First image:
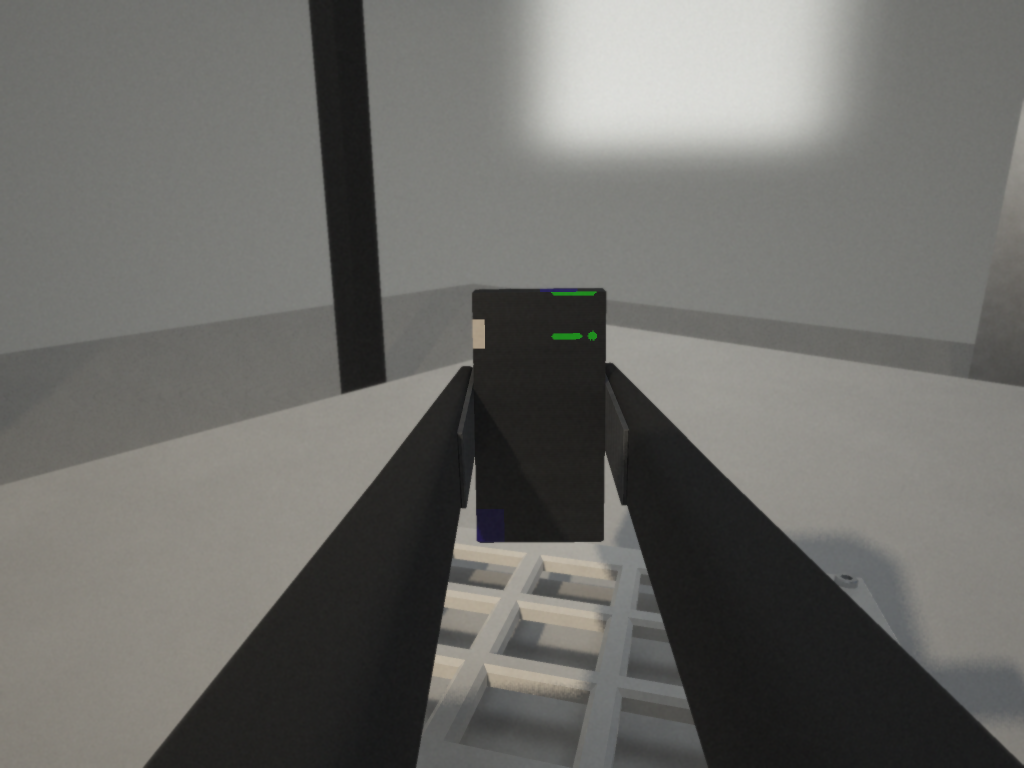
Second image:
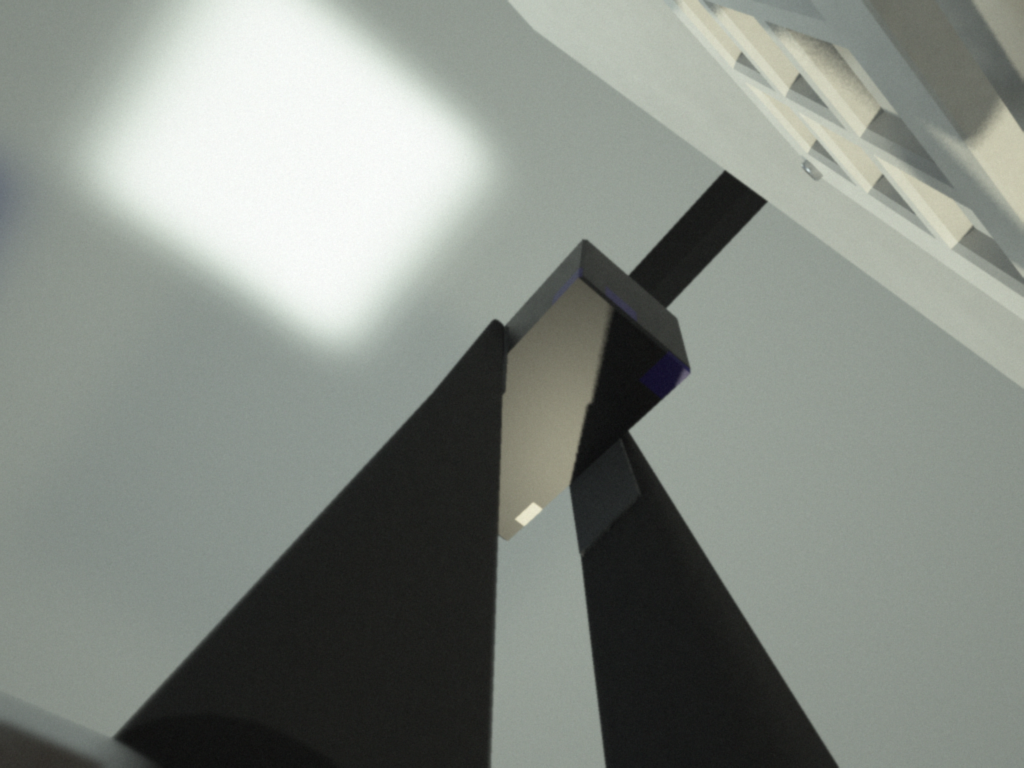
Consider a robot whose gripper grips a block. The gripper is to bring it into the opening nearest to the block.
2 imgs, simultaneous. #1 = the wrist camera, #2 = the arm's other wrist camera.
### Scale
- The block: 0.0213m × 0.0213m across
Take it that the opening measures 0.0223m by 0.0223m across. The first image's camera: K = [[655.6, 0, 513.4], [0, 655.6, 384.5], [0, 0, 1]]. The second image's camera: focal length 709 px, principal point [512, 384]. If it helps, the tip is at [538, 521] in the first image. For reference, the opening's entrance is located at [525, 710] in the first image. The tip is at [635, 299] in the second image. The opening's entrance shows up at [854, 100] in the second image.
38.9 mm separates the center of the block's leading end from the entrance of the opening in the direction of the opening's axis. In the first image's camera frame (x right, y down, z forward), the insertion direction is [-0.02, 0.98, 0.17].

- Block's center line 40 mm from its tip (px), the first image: [537, 302]
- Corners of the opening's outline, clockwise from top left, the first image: [487, 667], [590, 685], [572, 762], [451, 737]
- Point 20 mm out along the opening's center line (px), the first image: [528, 615]
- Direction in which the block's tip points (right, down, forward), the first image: [0.01, 0.99, 0.15]
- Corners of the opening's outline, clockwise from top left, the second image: [772, 28], [848, 55], [945, 180], [859, 134]
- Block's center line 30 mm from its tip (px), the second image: [511, 425]
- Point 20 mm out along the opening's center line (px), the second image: [737, 212]
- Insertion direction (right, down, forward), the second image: [0.66, -0.65, -0.37]
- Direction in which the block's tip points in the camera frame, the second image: [0.63, -0.66, -0.40]
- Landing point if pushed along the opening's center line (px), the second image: [849, 93]
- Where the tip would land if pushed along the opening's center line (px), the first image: [532, 711]
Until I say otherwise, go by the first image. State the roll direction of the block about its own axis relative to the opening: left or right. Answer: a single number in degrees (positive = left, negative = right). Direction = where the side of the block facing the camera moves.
-14
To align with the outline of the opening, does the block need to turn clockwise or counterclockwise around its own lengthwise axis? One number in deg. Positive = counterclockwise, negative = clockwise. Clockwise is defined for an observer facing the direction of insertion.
-14
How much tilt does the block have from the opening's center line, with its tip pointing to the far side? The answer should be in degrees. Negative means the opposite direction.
-1
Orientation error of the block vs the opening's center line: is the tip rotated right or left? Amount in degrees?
Right, 2°
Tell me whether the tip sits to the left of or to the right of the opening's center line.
Right
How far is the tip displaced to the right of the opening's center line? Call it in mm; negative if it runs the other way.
+1.3
